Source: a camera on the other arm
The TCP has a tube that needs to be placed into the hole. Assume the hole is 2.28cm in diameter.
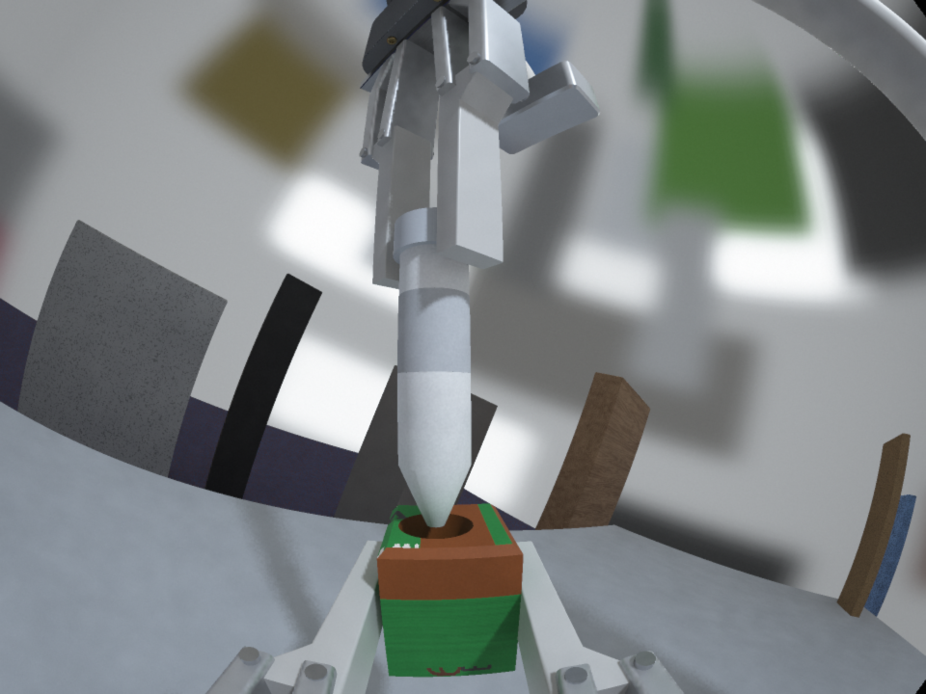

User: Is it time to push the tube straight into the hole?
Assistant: Yes. It's lined up and straight, so slide it straight in.
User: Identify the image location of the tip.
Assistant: (435, 524)
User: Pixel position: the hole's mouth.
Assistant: (435, 524)
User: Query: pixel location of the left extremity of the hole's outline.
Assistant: (398, 524)
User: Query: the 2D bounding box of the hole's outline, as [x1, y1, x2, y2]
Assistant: [398, 513, 473, 538]
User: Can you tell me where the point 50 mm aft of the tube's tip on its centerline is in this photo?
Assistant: (434, 361)
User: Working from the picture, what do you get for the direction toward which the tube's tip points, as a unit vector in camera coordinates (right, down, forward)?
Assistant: [0.01, 0.99, -0.13]
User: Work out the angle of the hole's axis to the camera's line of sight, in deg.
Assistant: 69 deg
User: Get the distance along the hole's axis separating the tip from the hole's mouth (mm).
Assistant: 0 mm
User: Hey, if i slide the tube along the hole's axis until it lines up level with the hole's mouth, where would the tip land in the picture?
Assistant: (435, 524)
